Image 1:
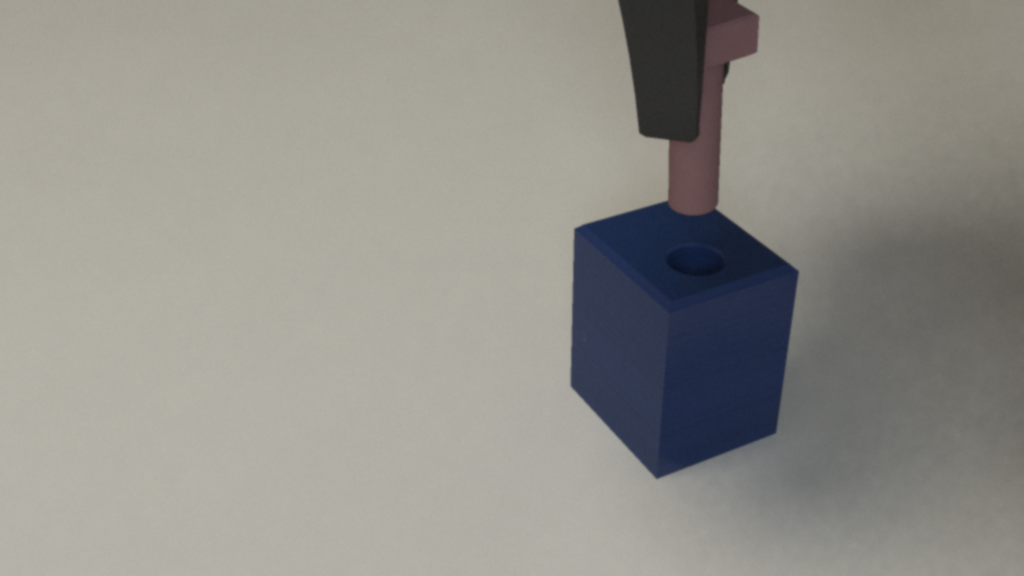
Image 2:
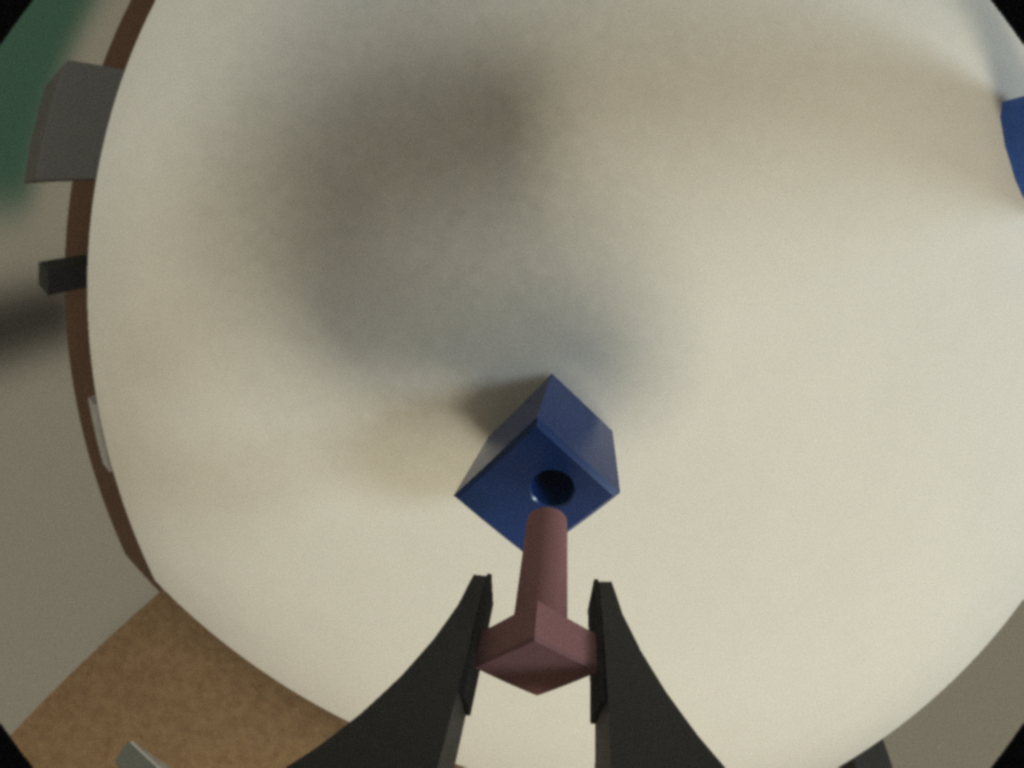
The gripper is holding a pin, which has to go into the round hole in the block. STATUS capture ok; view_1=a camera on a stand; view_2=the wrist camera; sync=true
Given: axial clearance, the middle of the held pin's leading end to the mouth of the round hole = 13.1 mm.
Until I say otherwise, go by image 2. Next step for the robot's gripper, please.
Tilt the pin's back end 5° left, pivoting on its tip. Shift the pin 1.5 mm closer to the camera. Then slide it straight in.

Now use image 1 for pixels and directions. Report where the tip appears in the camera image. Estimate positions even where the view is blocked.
(693, 201)

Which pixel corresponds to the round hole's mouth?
(695, 259)

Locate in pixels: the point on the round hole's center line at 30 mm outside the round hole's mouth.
(707, 124)

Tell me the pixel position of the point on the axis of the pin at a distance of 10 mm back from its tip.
(694, 157)

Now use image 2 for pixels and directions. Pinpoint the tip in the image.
(546, 523)

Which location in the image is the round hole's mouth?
(552, 489)

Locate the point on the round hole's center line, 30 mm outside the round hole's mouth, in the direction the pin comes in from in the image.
(537, 566)

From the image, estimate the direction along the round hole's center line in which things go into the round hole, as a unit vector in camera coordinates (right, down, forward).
[0.19, -0.28, 0.94]

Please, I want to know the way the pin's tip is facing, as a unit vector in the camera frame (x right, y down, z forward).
[0.11, -0.32, 0.94]

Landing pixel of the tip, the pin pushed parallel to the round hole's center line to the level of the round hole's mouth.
(552, 493)

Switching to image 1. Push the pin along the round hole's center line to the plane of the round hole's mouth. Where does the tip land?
(688, 258)
